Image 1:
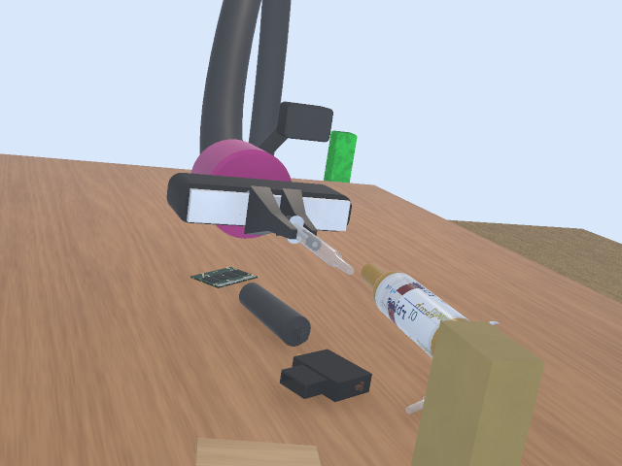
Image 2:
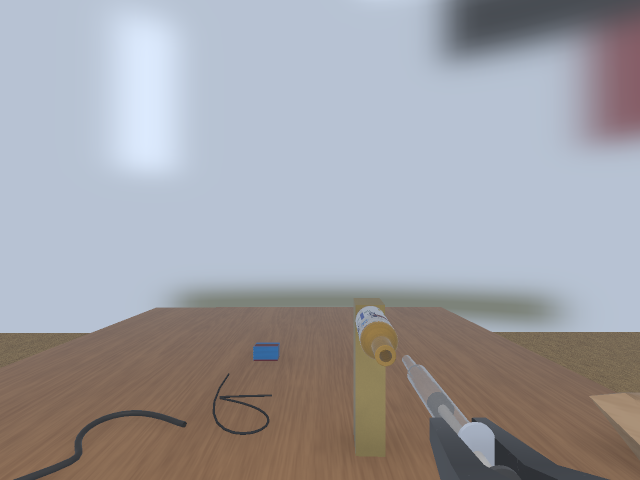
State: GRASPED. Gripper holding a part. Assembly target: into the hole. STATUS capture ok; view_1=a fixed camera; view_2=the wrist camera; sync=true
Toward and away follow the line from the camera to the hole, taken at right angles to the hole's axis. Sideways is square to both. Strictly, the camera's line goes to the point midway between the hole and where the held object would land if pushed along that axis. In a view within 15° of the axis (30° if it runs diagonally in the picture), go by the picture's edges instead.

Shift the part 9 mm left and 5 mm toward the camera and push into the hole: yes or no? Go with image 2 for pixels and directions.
No. Tilt the part's tail end 2 degrees left, pivoting on its tip. Then make that move, and guide it straight in.
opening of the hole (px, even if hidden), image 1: (369, 272)
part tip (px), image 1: (350, 271)
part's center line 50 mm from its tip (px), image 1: (317, 246)
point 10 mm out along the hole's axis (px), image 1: (362, 266)
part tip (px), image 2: (406, 359)
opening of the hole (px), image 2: (385, 355)
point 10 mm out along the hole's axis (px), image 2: (388, 361)
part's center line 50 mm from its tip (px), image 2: (434, 398)
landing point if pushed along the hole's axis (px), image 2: (405, 357)
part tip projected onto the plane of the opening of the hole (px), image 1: (352, 272)
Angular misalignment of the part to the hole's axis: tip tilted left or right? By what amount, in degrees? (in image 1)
right, 3 degrees
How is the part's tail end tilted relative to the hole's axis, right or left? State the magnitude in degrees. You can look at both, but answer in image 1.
left, 3 degrees
